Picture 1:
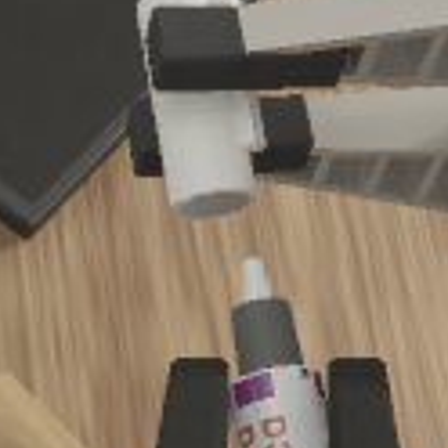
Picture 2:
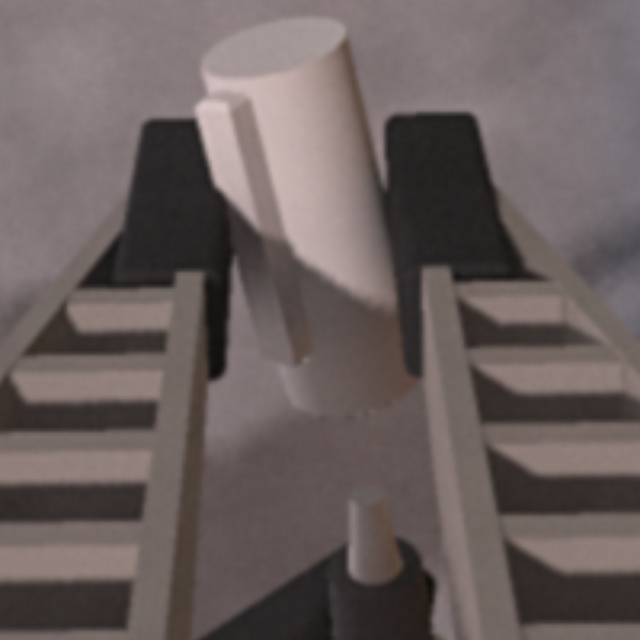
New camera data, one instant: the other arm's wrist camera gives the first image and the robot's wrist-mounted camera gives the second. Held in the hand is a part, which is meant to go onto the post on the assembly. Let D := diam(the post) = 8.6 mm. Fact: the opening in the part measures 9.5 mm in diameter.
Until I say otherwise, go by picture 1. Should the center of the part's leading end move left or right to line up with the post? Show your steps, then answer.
Leading end at [214, 205], post at [251, 262]
Gap along the axis ≈ 8.6 mm
Pushed straight on, it lands at [225, 264]
Its miss has a component of 26.5 px left
Scale that way ≈ 7.69 px/mm
Offset = 26.5 / 7.69 = 3.4 mm
Answer: Right

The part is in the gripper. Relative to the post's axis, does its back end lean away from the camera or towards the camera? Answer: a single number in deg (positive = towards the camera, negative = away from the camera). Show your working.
Leading end at [214, 205]
20 mm back along its center line: [189, 65]
If it were straight, that would be at [190, 73]
The difference has a component of 8.7 px towards the camera
At about 3.75 px/mm, that's 8.7 / 3.75 = 2.3 mm
Its back end leans asin(2.3 / 20) = 7° that way, so its leading end points away from the camera
Answer: 7

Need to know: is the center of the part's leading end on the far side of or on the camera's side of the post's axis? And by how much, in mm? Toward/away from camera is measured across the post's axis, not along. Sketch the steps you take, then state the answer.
Picture 1: leading end at [214, 205], post at [251, 262]
Picture 2: leading end at [356, 377], post at [366, 495]
Let g be the gap along the axis, d the offset away from picture 1's camera, and s the offset to the right in picture 1
s ≈ -3.4 mm
In picture 1 it looks 8.2 mm out along the axis: 0.92 g - 0.39 d = 8.2
In picture 2 it looks 0.4 mm across the axis (right is positive): 0.95 d - 0.3 s = 0.4
Solving: g = 8.6 mm, d = -0.7 mm
Answer: Camera's side, 0.7 mm
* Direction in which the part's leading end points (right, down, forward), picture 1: [0.17, 0.96, -0.21]
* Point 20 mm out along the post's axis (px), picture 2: [339, 274]
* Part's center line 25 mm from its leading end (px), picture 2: [285, 96]
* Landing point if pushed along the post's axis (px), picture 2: [367, 468]
